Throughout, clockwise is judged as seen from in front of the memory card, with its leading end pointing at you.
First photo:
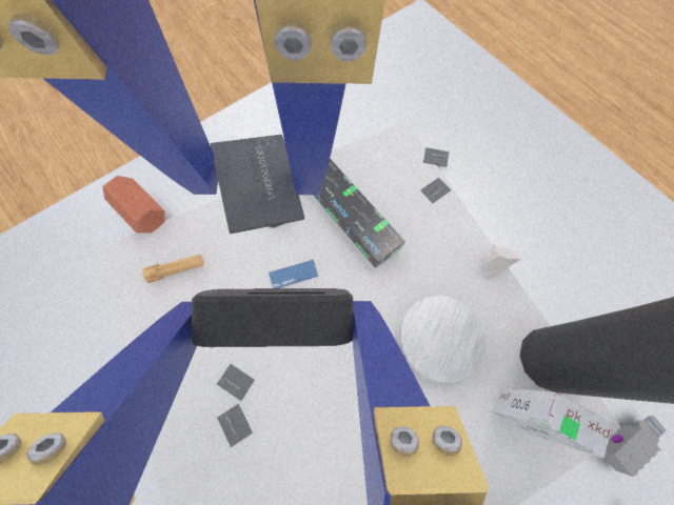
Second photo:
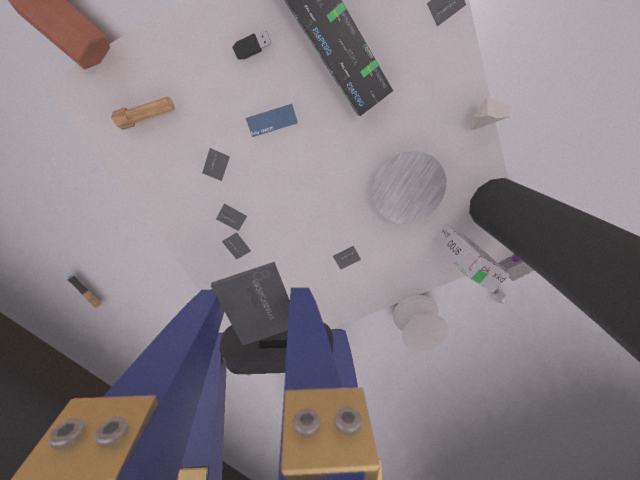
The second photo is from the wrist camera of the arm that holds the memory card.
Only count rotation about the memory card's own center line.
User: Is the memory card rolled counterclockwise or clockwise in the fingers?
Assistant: Clockwise
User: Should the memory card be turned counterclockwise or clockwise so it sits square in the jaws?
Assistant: Counterclockwise
